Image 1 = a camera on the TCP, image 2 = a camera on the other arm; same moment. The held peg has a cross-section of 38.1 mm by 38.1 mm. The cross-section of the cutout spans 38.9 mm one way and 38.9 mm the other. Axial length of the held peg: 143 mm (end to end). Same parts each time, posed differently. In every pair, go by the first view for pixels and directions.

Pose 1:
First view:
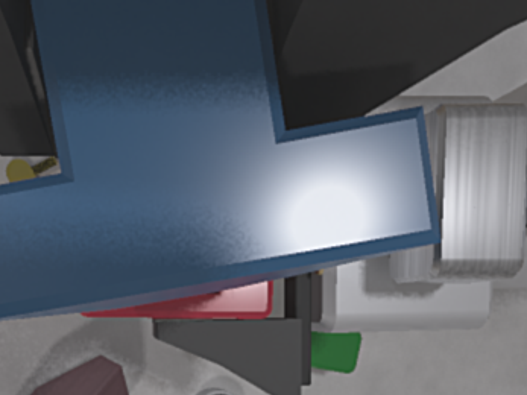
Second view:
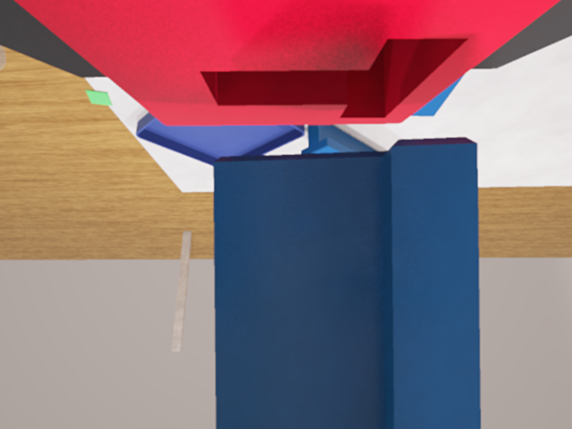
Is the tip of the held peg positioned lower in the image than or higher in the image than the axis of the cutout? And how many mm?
3 mm lower
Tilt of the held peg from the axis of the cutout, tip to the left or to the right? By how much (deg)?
2° right
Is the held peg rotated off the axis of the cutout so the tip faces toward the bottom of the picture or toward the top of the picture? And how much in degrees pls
0°
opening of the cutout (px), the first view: [160, 233]

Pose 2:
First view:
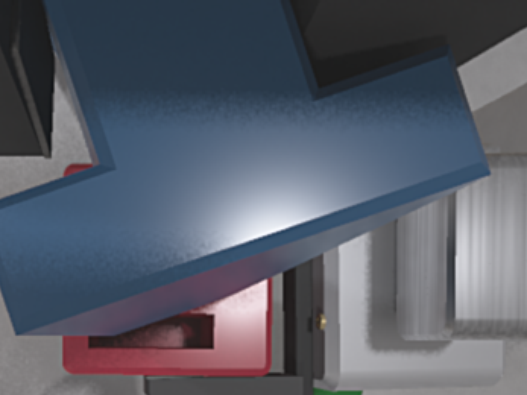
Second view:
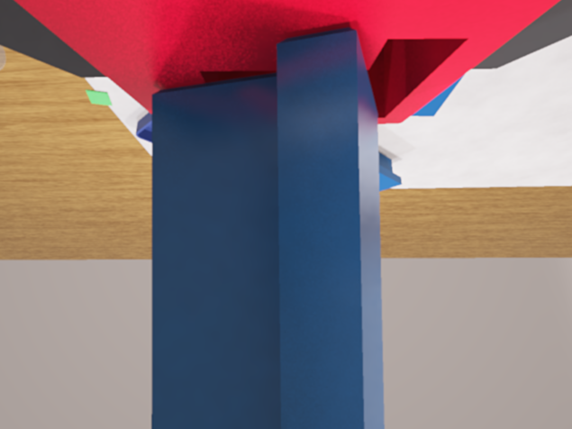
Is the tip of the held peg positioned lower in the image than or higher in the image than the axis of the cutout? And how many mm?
9 mm higher
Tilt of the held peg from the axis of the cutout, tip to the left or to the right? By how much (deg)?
0°
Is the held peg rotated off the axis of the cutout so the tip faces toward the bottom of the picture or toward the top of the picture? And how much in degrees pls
0°
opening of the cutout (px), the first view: [151, 285]

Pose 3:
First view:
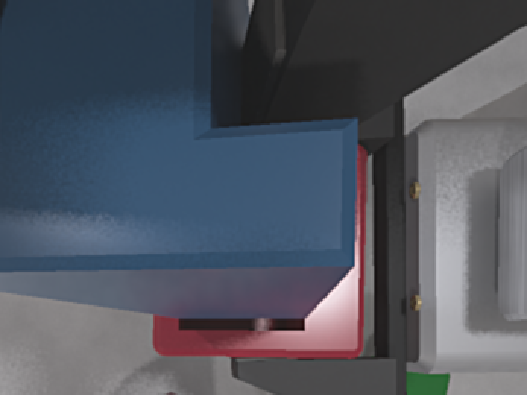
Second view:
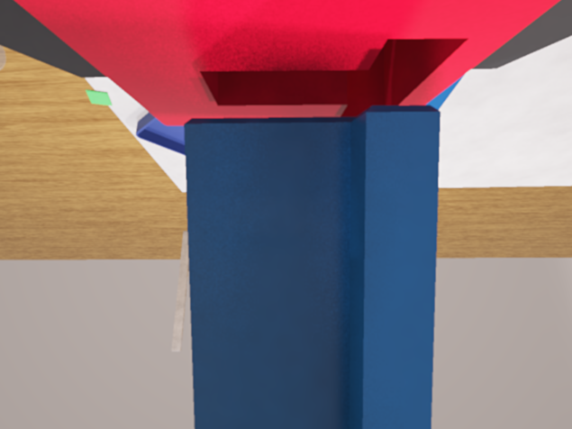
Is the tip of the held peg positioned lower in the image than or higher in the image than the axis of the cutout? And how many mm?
3 mm higher
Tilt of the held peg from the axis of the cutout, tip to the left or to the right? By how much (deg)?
8° right
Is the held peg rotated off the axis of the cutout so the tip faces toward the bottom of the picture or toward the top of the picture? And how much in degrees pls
0°
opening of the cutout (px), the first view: [241, 268]

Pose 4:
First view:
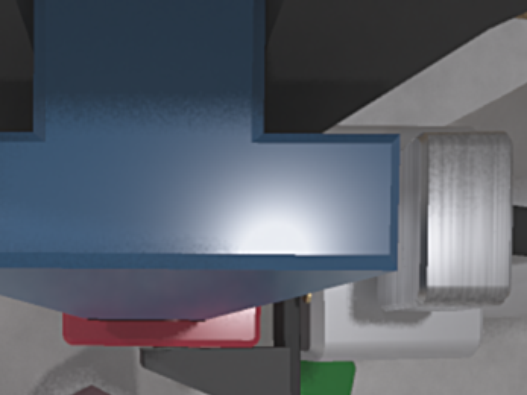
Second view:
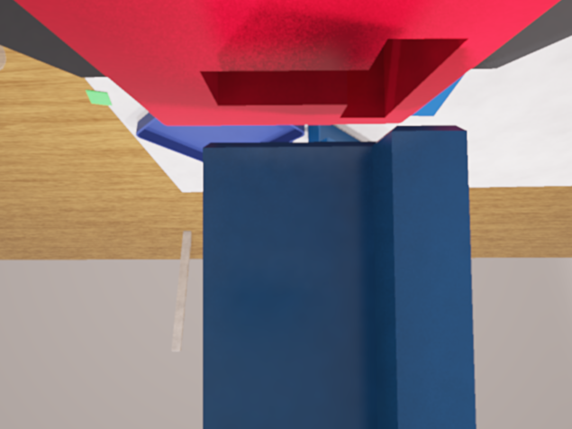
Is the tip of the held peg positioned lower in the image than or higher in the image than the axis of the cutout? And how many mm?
0 mm
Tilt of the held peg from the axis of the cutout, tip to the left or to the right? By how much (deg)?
0°
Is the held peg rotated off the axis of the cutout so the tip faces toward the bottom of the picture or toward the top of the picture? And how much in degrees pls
0°
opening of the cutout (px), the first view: [146, 261]

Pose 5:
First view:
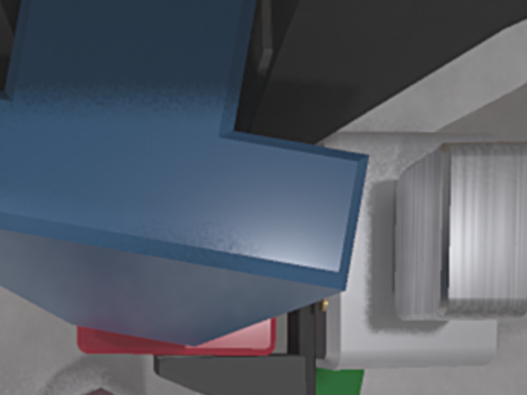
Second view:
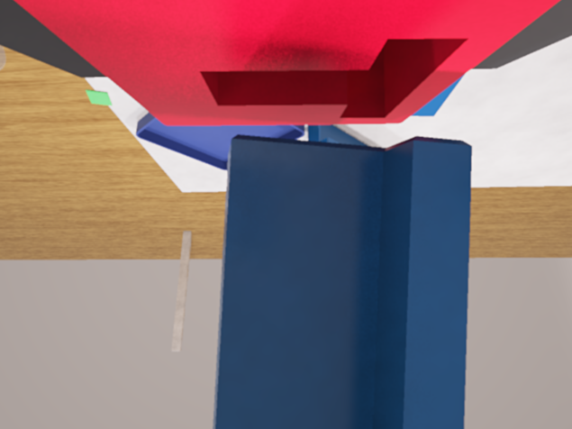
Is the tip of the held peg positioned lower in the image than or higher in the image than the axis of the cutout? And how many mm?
3 mm lower
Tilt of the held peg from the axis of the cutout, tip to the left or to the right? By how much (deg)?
0°
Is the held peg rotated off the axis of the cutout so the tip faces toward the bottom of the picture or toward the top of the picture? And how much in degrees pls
3° down
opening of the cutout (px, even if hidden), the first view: [162, 269]
